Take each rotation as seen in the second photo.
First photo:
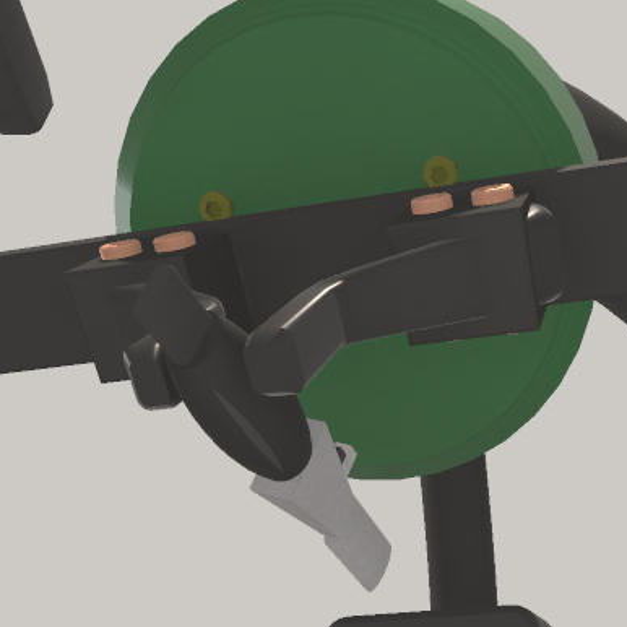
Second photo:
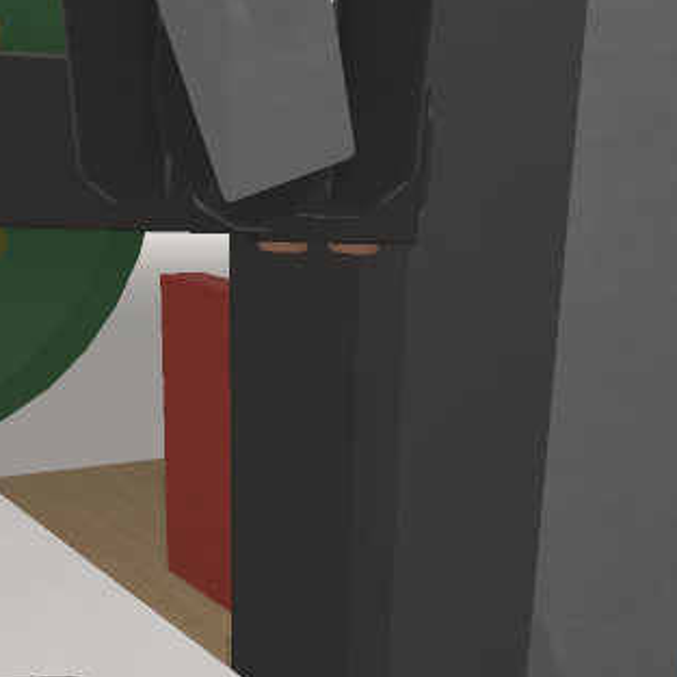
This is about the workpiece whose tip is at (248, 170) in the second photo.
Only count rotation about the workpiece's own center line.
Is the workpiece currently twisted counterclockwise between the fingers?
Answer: yes
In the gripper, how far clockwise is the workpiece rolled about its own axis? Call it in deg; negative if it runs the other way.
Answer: -19
